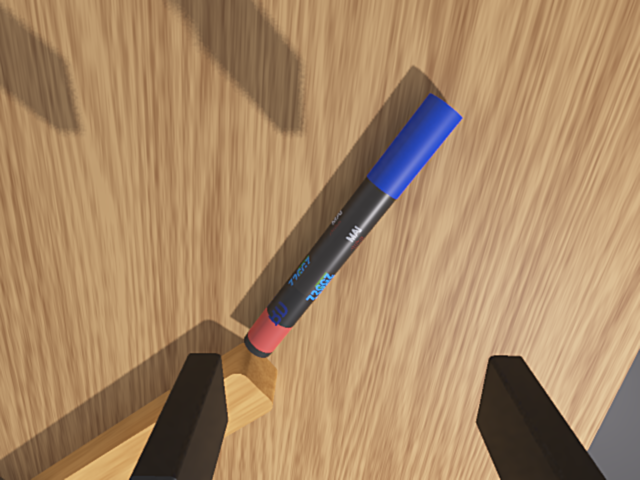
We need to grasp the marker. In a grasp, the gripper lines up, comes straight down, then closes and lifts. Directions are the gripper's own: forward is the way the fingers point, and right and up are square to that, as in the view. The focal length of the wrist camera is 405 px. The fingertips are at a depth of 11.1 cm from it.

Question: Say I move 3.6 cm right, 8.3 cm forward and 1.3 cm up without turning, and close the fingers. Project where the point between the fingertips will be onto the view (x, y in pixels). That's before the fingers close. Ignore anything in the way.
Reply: [421, 232]

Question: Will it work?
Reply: No.
